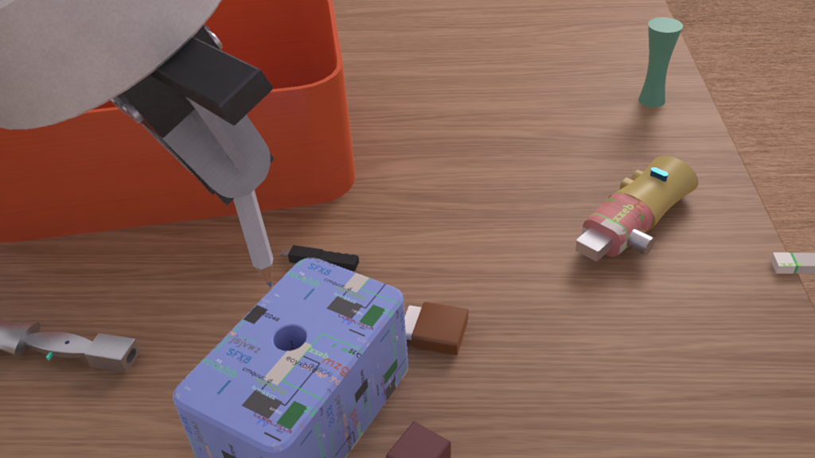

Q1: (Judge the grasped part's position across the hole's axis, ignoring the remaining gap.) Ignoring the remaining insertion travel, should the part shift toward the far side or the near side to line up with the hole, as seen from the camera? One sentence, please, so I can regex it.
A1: It should shift toward the far side.
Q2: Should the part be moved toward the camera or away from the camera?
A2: away from the camera
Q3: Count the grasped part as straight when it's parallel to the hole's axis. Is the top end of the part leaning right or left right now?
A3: Left
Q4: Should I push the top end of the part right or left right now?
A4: Right
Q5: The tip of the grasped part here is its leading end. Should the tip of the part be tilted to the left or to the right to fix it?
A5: The tip should be tilted to the left.
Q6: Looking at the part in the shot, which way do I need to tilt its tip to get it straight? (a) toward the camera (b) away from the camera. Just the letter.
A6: b
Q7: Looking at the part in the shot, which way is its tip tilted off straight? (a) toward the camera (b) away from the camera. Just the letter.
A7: a
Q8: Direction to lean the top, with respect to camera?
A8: Toward the camera.
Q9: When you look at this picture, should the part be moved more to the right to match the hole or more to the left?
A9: right
